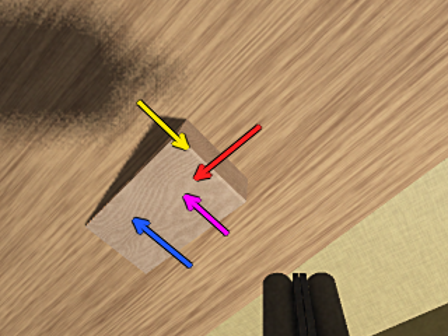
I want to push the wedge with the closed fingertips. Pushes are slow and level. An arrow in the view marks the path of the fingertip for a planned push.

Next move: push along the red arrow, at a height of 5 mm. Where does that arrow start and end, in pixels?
From (258, 127) to (196, 177)

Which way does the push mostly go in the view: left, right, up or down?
left

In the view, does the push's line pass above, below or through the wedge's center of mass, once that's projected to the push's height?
Through it

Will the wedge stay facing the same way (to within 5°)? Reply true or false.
true
